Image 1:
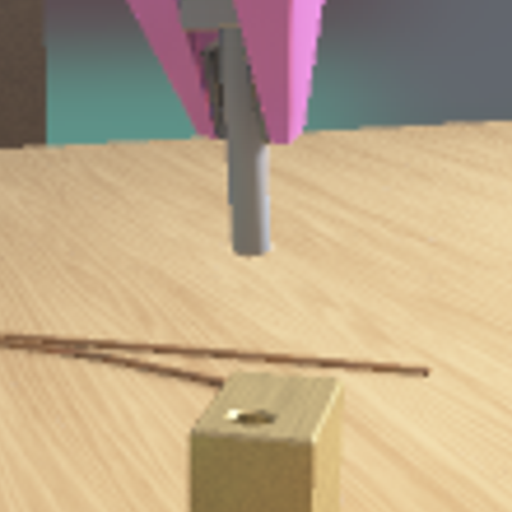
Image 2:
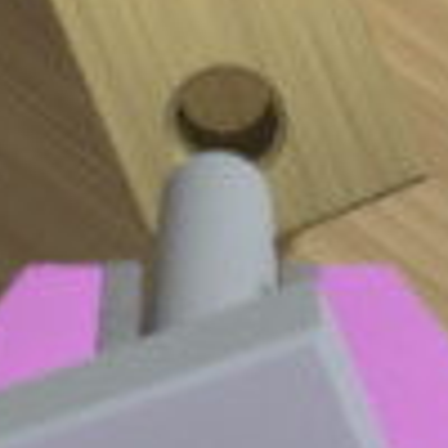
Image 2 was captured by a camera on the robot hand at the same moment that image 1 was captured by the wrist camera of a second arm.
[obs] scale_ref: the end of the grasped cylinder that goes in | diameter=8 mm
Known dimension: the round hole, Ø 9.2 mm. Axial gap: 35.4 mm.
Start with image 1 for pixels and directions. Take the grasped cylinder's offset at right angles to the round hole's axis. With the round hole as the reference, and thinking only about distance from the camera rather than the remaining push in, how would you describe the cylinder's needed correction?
Closer to the camera
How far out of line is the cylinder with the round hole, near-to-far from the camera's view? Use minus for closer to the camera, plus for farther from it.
+1.0 mm
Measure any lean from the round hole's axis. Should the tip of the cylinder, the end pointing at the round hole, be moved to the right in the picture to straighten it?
No
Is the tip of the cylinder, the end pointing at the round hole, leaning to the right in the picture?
Yes
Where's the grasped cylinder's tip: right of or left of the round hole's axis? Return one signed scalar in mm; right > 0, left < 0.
-0.5
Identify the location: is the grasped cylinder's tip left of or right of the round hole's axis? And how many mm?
0.5 mm left
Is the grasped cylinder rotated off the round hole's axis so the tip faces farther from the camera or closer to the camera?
Farther
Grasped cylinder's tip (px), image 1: (251, 252)
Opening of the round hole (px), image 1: (250, 417)
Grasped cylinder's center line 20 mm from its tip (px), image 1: (246, 157)
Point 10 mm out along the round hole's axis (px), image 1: (251, 371)
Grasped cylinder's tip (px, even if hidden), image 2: (215, 201)
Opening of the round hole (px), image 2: (226, 125)
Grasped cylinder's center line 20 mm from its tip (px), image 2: (212, 302)
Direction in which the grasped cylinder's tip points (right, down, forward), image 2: [0.01, -0.07, 1.00]
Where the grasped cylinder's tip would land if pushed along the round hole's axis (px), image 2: (214, 119)
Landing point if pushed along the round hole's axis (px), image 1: (248, 415)
